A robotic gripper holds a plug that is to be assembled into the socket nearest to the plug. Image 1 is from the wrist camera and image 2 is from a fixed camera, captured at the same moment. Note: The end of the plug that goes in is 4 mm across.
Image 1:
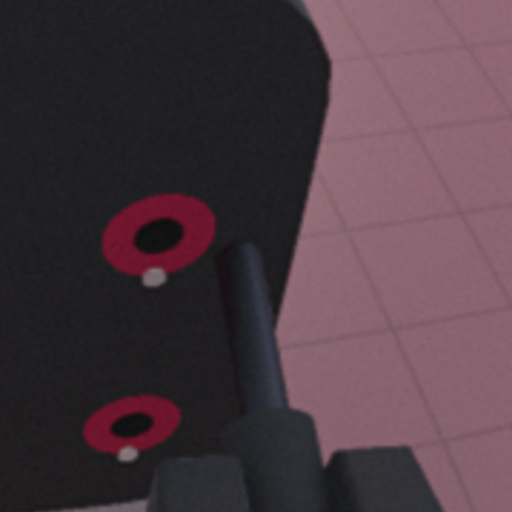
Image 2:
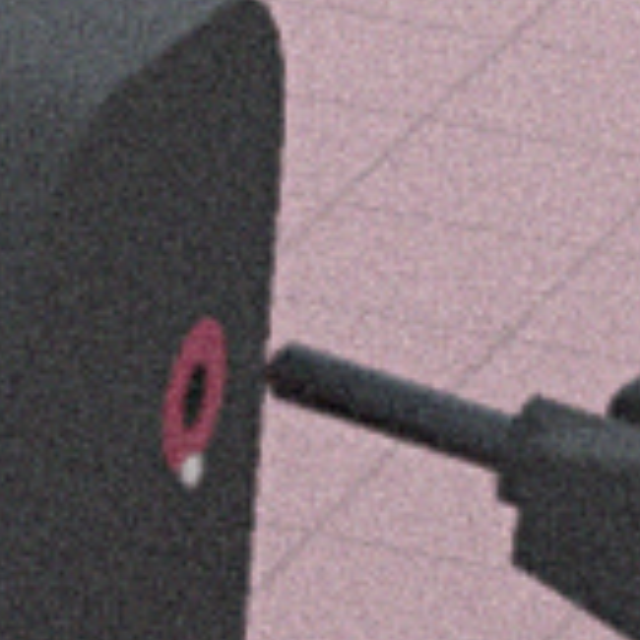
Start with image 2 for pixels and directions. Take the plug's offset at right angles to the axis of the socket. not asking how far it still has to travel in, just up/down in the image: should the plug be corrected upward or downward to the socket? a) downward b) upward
a
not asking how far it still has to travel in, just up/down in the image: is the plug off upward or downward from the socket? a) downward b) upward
b
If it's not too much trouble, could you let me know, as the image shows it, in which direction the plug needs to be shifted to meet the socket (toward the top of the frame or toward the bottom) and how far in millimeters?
Toward the bottom of the frame, 2.8 mm
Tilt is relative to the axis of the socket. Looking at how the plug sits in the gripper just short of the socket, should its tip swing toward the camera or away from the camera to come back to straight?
Its tip should swing 3.1° toward the camera.
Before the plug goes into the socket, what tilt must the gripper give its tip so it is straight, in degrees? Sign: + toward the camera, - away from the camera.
+3.1°
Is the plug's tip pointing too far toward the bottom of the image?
No
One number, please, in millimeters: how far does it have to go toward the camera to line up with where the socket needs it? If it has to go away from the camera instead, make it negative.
+5.4 mm
